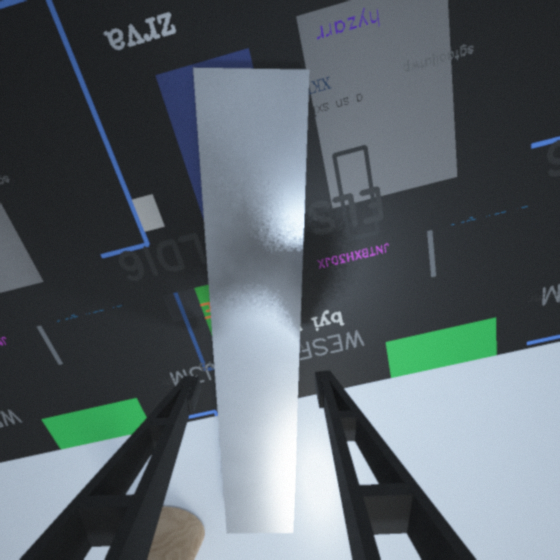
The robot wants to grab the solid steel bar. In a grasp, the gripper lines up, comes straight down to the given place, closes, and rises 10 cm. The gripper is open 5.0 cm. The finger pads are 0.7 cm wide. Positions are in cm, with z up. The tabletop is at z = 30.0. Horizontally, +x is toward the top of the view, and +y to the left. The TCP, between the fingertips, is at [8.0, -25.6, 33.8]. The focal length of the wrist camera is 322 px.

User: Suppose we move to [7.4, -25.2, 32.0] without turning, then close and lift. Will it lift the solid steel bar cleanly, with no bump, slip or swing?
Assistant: No.

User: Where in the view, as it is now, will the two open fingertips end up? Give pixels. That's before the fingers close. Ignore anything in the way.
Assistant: [201, 369] and [302, 365]

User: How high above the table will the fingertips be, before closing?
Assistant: 2.0 cm

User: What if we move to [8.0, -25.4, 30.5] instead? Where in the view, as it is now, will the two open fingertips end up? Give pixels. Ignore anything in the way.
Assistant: [210, 343] and [304, 339]
